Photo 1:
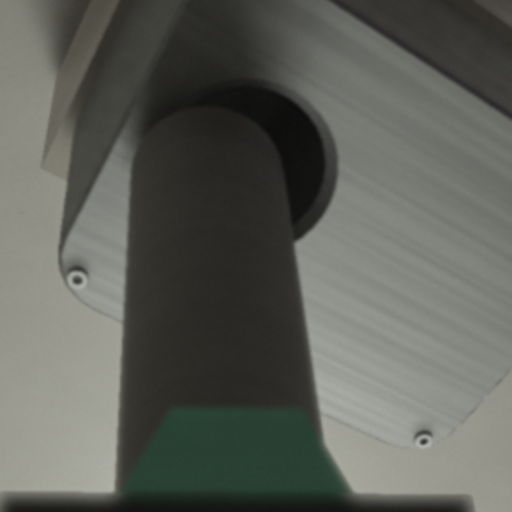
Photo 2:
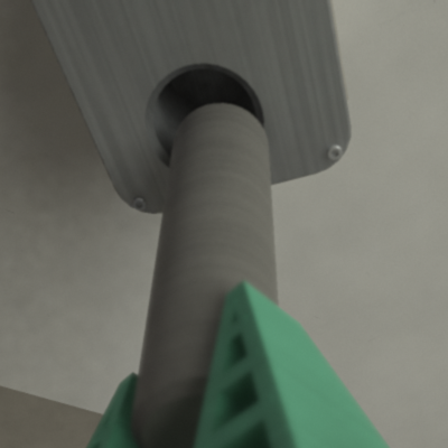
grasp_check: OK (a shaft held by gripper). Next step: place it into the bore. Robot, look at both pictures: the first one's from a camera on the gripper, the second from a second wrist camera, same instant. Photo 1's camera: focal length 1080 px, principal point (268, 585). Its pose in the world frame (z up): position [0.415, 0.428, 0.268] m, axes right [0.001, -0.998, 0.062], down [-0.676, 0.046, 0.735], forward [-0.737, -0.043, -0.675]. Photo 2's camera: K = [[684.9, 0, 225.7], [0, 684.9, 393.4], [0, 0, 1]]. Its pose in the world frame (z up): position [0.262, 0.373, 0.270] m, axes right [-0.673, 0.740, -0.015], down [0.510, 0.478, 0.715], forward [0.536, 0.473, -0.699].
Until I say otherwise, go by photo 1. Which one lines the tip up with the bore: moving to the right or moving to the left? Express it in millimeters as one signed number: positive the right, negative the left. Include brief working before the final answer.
Tip at (207, 177), bore at (245, 173)
Gap along the axis ≈ 2.4 mm
Pushed straight in, it lands at (206, 170)
Its miss has a component of 38.6 px to the left
Scale that way ≈ 5.91 px/mm
Offset = 38.6 / 5.91 = 6.5 mm
=> 6.5
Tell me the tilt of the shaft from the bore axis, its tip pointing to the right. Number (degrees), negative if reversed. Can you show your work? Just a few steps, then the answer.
Tip at (207, 177)
50 mm back along its center line: (216, 353)
If it were straight, that would be at (216, 353)
The difference has a component of 0.0 px to the right
At about 7.35 px/mm, that's 0.0 / 7.35 = 0.0 mm
Its rear end leans asin(0.0 / 50) = 0° that way
=> 0
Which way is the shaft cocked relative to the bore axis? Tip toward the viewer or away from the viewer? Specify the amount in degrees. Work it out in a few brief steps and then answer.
If it were straight, the shaft would be seen about 27° from end-on
It's seen about 27° from end-on
Its rear end leans 27 - 27 = 0°
=> 0°
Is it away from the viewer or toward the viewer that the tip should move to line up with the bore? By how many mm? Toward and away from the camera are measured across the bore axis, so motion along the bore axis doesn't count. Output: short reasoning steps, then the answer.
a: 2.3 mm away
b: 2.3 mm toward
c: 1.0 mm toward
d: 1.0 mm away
Photo 1: tip at (207, 177), bore at (245, 173)
Photo 2: tip at (220, 147), bore at (204, 125)
Let g be the gap along the axis, d the offset away from photo 1's camera, and s the offset to the right in photo 1
s ≈ -6.5 mm
In photo 1 it looks 0.0 mm out along the axis: 0.45 g + 0.89 d + 0.03 s = 0.0
In photo 2 it looks 5.1 mm out along the axis: 0.41 g - 0.76 d - 0.51 s = 5.1
Solving: g = 2.5 mm, d = -1.0 mm
=> d
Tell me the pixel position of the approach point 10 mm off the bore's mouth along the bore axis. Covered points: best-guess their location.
(248, 202)
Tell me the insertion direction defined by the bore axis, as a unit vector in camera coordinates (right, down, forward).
[-0.06, -0.74, 0.67]
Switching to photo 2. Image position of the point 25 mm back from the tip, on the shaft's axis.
(218, 195)
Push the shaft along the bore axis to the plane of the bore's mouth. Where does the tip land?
(221, 143)
